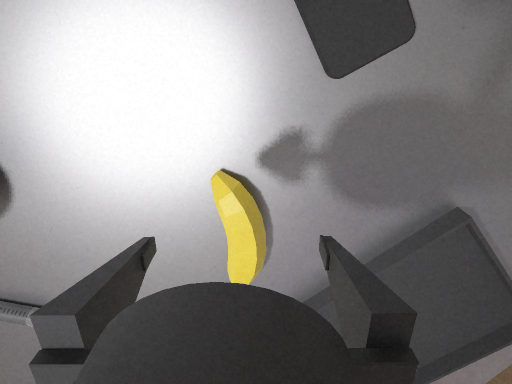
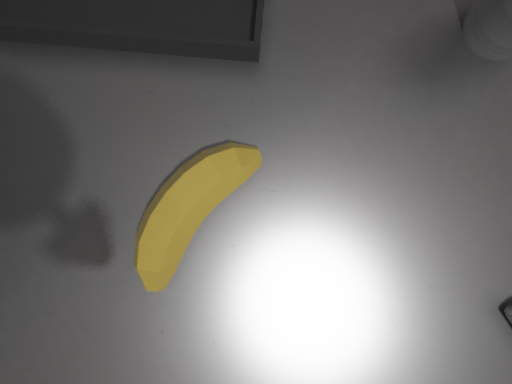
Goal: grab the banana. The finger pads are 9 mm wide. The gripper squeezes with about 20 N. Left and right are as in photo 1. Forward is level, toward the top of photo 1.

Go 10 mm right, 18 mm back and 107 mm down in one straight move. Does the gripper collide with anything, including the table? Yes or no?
No
